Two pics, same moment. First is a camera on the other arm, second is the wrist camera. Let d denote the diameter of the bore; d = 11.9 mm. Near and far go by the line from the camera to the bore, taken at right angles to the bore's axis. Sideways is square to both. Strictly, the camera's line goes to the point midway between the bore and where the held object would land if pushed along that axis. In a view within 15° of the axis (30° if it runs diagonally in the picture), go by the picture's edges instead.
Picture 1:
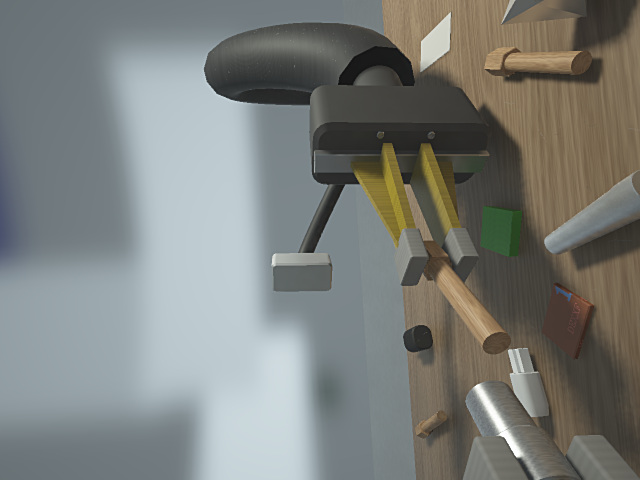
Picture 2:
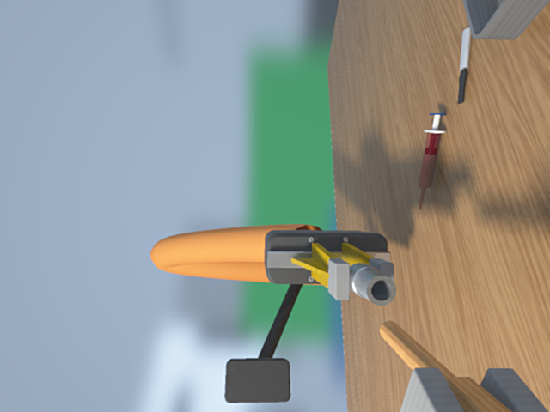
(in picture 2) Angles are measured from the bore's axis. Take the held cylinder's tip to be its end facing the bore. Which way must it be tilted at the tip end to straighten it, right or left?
left
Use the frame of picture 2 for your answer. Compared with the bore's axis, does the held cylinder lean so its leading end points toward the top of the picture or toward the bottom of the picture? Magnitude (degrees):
Up, 1.3°
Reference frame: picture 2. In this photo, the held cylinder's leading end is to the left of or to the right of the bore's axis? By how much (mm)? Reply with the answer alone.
Right, 1.6 mm
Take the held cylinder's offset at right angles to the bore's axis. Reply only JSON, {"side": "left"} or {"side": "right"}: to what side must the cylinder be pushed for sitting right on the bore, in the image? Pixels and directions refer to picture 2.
{"side": "left"}
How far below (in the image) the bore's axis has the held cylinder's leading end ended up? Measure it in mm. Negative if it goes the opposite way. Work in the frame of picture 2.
20.0
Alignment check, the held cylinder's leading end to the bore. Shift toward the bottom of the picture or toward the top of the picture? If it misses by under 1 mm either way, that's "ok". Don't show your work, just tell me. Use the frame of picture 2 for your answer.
Up
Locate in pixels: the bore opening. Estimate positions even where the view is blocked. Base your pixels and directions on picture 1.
(488, 397)
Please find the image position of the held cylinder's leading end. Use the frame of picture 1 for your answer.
(496, 343)
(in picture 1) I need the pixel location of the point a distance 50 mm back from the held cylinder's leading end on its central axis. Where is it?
(444, 276)
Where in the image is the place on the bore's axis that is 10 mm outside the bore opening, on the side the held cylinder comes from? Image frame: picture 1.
(476, 378)
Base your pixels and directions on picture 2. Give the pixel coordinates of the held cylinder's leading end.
(389, 330)
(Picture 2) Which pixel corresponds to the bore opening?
(381, 290)
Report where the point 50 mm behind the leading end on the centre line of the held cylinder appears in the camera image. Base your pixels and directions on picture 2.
(443, 383)
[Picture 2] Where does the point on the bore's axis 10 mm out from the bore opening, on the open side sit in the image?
(389, 295)
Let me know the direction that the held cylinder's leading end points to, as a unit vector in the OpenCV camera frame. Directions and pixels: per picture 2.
[-0.01, -0.02, 1.00]
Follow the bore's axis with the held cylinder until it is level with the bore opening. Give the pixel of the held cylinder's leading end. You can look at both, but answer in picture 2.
(384, 325)
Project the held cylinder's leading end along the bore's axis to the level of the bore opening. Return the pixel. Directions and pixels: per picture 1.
(505, 355)
